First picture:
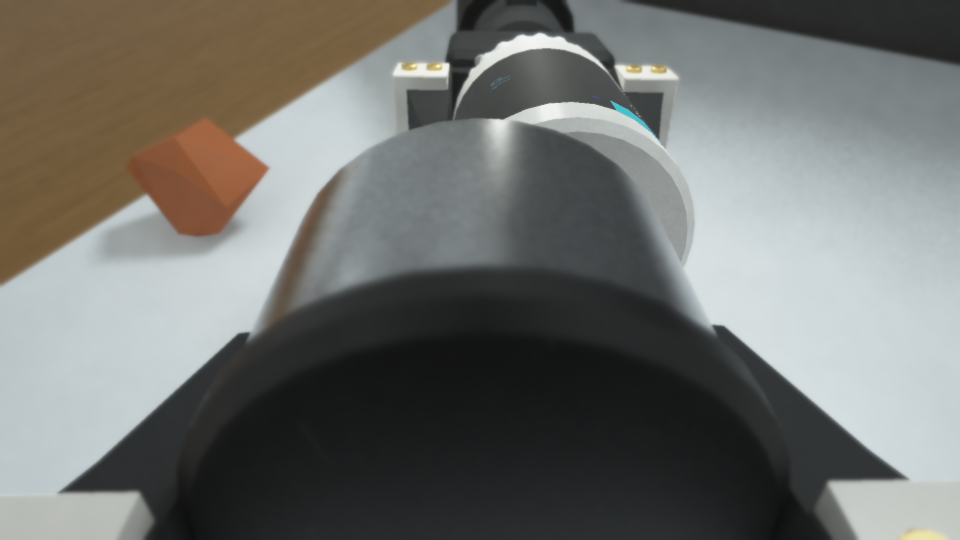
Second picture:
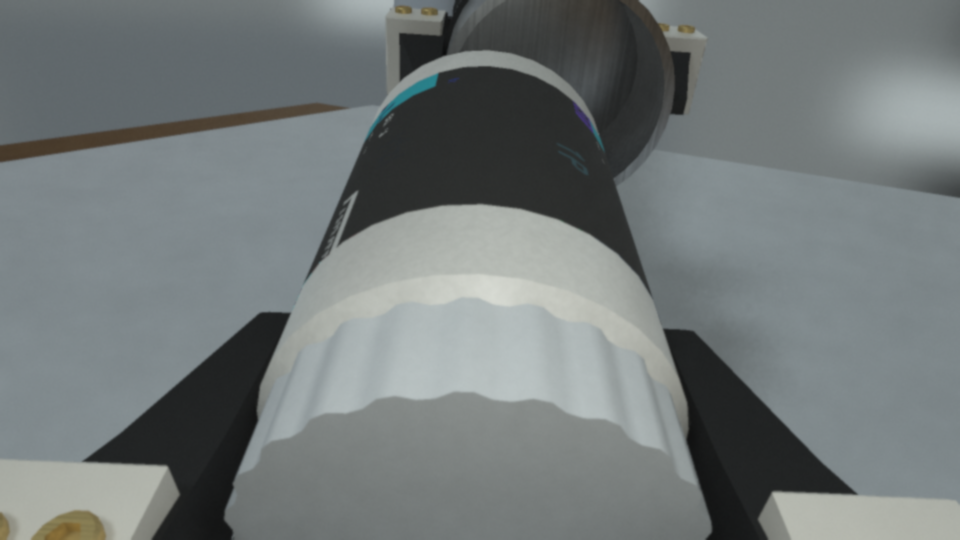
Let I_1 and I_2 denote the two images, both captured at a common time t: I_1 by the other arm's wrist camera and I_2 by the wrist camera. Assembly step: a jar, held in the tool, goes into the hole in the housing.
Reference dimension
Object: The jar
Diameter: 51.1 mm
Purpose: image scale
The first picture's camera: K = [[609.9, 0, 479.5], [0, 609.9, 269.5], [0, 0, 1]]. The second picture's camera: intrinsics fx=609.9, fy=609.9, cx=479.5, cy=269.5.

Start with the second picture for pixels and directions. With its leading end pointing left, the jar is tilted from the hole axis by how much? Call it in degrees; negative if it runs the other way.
-1

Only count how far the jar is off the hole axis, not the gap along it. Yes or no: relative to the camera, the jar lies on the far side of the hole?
Yes

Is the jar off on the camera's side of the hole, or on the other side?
the other side

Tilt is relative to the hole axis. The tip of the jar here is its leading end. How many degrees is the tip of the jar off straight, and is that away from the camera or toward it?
4°, toward the camera

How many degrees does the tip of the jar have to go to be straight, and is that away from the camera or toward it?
4°, away from the camera
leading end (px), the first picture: [567, 246]
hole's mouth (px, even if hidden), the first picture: [480, 297]
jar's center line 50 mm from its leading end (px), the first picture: [544, 156]
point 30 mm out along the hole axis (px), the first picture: [479, 204]
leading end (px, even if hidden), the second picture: [483, 166]
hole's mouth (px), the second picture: [556, 101]
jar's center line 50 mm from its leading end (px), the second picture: [477, 311]
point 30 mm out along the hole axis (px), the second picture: [569, 143]
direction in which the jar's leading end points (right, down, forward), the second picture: [0.02, -0.59, 0.81]
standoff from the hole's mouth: 26 mm
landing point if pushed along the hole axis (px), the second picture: [484, 126]
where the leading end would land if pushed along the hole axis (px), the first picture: [587, 333]
